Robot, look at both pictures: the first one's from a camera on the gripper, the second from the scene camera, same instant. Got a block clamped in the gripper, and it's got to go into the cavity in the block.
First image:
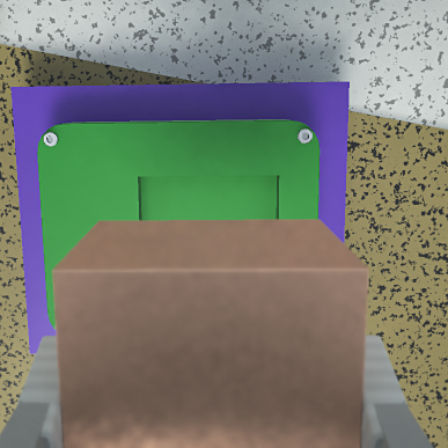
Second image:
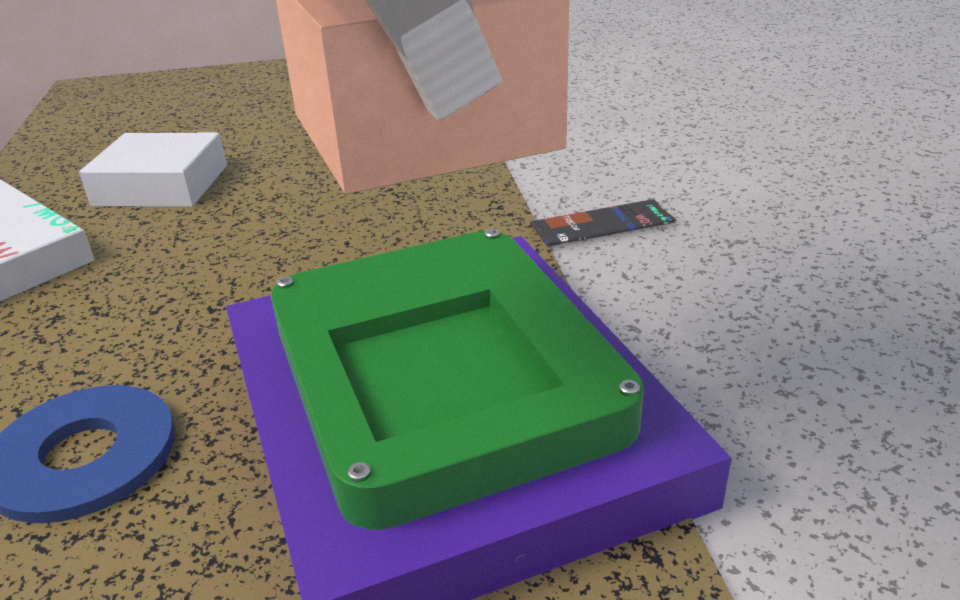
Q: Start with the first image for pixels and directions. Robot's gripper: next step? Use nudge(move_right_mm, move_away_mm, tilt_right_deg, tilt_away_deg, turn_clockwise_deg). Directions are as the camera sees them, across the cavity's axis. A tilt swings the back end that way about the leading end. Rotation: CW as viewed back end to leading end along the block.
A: nudge(0.0, 0.6, 0, 0, 0)
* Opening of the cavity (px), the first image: x=208, y=244
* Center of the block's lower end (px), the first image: x=209, y=323
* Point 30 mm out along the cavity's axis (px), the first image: x=209, y=273
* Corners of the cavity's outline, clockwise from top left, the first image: x=137, y=176, x=279, y=175, x=277, y=309, x=142, y=309
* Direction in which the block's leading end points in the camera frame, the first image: [0.03, -0.15, 0.99]
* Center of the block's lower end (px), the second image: x=422, y=131
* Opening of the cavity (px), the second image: x=439, y=356
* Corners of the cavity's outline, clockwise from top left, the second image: x=327, y=330, x=489, y=289, x=565, y=385, x=375, y=442
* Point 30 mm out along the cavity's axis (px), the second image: x=431, y=260
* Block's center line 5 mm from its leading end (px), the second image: x=420, y=109
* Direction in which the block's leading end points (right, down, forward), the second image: [0.04, 0.83, 0.55]
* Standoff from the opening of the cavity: 63.9 mm
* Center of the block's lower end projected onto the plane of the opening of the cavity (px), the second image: x=441, y=355
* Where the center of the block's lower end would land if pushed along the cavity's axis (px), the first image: x=208, y=242
